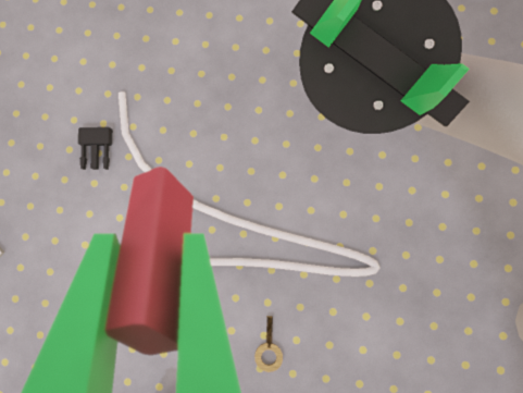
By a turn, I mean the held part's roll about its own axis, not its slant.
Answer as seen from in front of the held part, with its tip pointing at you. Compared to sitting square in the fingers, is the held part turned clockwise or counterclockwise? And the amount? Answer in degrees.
30.5° clockwise

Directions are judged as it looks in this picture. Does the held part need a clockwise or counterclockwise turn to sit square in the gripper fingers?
Clockwise

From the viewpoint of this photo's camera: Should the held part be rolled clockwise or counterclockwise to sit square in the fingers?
Clockwise

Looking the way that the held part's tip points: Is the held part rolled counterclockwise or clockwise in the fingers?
Counterclockwise
